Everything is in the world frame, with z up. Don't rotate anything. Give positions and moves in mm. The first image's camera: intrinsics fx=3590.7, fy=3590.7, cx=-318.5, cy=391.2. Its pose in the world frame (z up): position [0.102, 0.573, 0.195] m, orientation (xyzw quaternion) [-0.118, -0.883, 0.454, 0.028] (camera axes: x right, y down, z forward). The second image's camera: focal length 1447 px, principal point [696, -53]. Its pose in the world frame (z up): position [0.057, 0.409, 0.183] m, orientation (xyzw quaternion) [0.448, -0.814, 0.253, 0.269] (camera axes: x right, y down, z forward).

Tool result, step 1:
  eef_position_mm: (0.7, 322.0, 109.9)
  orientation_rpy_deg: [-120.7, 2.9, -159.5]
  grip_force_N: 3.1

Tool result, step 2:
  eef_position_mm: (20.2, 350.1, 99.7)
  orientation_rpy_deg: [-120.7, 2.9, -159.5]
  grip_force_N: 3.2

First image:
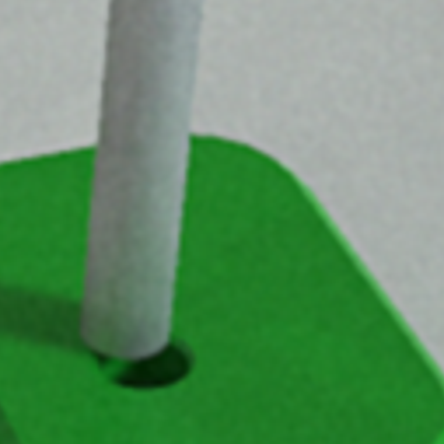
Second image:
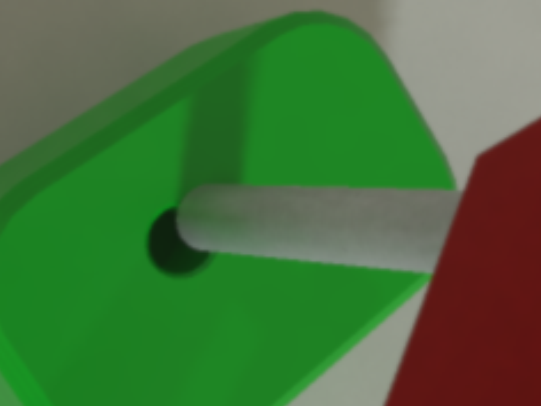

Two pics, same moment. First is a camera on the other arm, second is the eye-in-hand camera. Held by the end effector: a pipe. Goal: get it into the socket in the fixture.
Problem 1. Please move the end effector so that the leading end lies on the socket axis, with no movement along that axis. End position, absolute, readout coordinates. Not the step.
(19.8, 353.5, 99.7)
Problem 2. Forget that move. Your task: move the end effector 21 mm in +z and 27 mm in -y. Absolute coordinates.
(20.2, 323.1, 120.7)
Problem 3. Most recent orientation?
[-120.7, 2.9, -159.5]
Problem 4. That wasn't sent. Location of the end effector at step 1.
(0.7, 322.0, 109.9)
